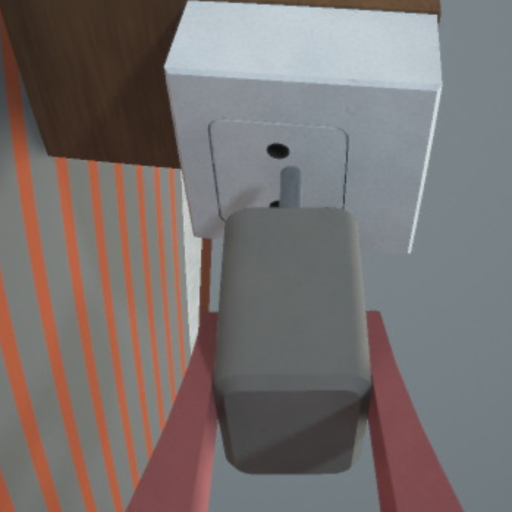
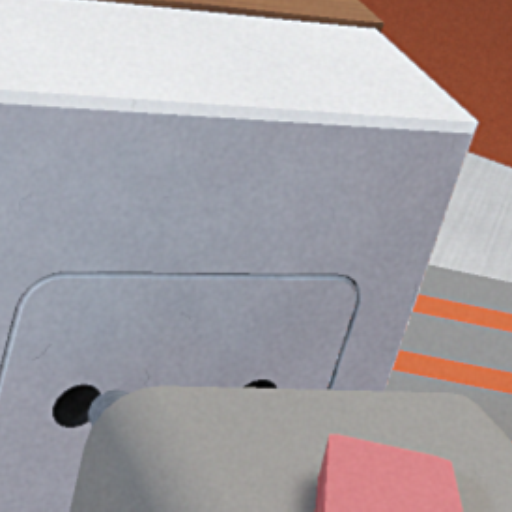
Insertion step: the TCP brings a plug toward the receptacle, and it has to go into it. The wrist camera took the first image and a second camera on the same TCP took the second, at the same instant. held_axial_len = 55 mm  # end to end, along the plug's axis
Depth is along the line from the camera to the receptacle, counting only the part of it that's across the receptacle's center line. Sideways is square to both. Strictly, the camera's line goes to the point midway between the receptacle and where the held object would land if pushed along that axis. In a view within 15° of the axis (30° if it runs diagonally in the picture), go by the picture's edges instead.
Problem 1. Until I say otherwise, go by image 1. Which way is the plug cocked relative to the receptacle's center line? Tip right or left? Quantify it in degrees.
Left, 6 deg
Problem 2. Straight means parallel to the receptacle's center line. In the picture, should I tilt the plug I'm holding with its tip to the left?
No
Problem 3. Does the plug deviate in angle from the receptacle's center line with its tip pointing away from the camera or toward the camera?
Away
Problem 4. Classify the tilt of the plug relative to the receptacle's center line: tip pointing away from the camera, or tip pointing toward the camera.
Away
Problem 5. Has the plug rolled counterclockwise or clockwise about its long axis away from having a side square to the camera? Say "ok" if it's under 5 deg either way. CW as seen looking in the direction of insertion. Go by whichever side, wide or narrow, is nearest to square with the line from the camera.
ok
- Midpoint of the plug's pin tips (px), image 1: [290, 204]
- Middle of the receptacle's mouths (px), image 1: [279, 180]
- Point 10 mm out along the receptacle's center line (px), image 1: [273, 216]
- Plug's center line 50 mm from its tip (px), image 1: [292, 413]
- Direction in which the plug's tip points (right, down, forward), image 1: [-0.01, -0.59, 0.81]
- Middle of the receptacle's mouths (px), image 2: [169, 402]
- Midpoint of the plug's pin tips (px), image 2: [207, 410]
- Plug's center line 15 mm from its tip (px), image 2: [263, 497]
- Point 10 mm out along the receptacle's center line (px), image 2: [208, 467]
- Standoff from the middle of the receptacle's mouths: 6 mm
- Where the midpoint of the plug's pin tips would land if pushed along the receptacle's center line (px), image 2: [184, 374]
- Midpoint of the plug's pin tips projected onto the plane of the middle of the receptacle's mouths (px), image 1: [293, 183]
